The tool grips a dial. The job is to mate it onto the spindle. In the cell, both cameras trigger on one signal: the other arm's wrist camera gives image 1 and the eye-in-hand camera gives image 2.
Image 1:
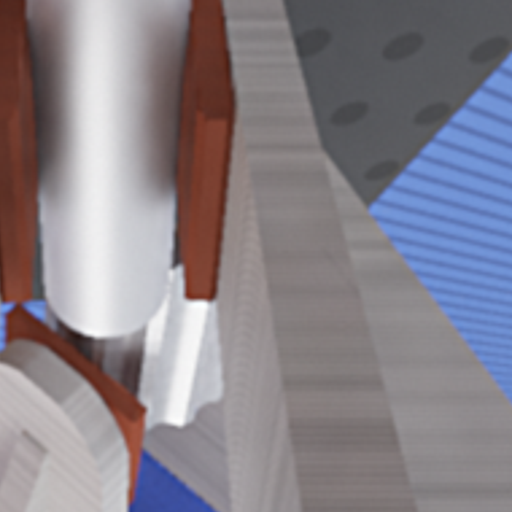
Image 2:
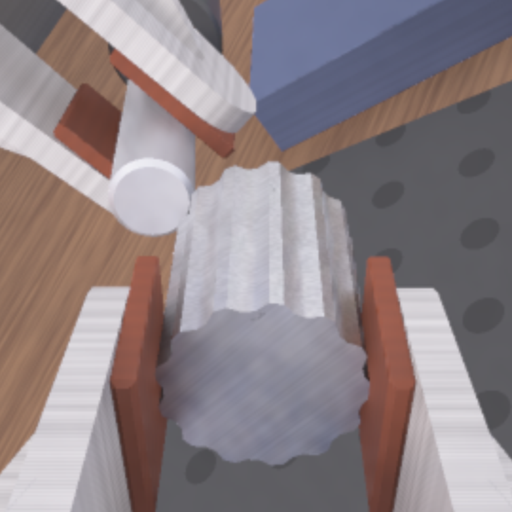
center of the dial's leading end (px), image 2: (264, 242)

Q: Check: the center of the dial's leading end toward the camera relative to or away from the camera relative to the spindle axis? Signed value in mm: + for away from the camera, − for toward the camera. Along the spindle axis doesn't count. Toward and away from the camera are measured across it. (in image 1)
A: 11.2

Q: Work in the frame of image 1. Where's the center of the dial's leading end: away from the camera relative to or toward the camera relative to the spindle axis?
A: away
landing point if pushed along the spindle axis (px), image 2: (263, 235)
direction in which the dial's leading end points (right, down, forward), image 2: [0.00, -0.67, 0.75]
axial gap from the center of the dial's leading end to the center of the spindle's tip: 1.4 mm
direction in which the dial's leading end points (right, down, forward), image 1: [0.06, -0.71, -0.70]

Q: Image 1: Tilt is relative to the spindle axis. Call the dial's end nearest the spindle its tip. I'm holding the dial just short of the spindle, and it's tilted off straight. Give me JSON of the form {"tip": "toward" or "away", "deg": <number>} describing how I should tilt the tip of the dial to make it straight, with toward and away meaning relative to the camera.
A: {"tip": "toward", "deg": 2}

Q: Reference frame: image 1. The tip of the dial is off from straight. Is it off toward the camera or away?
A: away
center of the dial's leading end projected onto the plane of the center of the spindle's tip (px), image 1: (164, 167)
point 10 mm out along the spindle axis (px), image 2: (146, 255)

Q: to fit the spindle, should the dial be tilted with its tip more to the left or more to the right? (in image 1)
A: left

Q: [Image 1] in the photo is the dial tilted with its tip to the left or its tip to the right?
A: right
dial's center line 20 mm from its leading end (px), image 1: (142, 327)
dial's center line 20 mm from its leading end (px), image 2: (263, 371)
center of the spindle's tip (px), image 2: (151, 201)
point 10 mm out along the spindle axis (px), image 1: (106, 362)
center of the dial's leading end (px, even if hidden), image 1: (163, 178)
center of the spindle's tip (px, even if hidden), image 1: (107, 287)

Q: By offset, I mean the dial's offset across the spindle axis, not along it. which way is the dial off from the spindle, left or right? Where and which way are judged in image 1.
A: right

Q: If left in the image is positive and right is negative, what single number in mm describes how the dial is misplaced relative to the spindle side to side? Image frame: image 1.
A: -3.9 mm

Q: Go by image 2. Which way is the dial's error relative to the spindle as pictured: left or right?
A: Right

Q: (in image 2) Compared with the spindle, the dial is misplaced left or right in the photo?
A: Right

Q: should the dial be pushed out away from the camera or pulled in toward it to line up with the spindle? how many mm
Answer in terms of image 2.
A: pulled in toward the camera, 3.9 mm

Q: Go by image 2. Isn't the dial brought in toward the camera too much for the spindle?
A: No

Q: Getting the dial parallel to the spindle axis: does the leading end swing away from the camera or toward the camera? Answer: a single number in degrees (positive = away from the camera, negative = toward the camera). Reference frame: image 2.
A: 1
